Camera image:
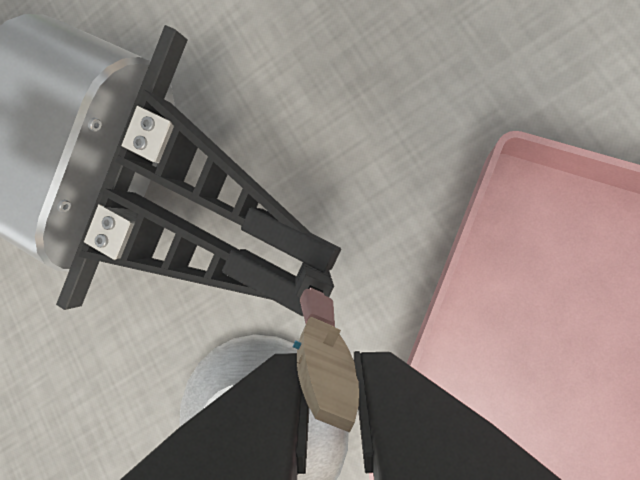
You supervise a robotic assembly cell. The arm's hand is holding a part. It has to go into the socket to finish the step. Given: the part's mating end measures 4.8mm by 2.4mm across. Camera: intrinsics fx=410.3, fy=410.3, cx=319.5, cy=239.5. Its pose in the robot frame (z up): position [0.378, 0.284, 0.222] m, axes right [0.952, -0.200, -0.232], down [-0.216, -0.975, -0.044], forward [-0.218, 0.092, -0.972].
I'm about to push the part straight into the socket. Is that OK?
Yes. It's lined up and straight, so guide it straight in.
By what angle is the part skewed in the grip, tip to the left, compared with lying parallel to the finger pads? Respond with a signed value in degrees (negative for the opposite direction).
4
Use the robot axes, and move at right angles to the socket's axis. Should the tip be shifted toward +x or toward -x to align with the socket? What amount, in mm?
-x, 0.1 mm
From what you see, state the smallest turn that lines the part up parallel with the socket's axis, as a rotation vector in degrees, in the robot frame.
[0, 0, 0]
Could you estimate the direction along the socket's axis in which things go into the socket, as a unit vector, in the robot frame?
[-0.23, 0.26, -0.94]
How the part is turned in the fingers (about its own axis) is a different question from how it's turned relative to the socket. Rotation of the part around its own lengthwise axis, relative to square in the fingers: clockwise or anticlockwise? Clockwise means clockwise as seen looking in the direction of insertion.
Clockwise
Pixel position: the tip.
[315, 291]
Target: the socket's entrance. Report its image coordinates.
[314, 291]
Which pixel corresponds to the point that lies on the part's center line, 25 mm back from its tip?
[319, 318]
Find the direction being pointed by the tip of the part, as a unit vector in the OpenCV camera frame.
[-0.06, -0.17, 0.98]
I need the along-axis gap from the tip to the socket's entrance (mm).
0.2 mm
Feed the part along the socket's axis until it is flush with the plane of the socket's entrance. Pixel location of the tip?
[315, 291]
